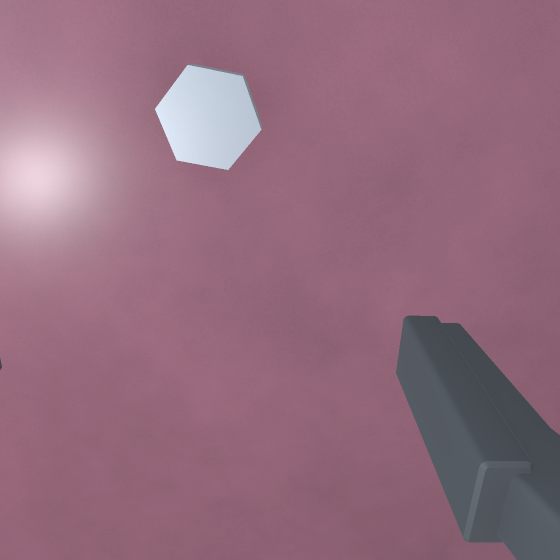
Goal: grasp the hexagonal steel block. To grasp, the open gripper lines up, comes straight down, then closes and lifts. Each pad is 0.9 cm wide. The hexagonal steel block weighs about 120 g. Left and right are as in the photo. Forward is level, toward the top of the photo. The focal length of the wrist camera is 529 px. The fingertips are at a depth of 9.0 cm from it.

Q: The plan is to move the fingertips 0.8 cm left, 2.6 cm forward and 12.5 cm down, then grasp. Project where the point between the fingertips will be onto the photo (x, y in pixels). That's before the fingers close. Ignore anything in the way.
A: (212, 110)

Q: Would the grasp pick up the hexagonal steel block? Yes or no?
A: Yes

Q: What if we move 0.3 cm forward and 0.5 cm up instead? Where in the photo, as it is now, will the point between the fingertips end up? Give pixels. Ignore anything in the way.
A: (196, 341)

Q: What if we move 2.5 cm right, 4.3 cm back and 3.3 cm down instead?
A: (322, 421)

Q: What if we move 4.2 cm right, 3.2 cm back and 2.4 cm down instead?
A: (396, 406)
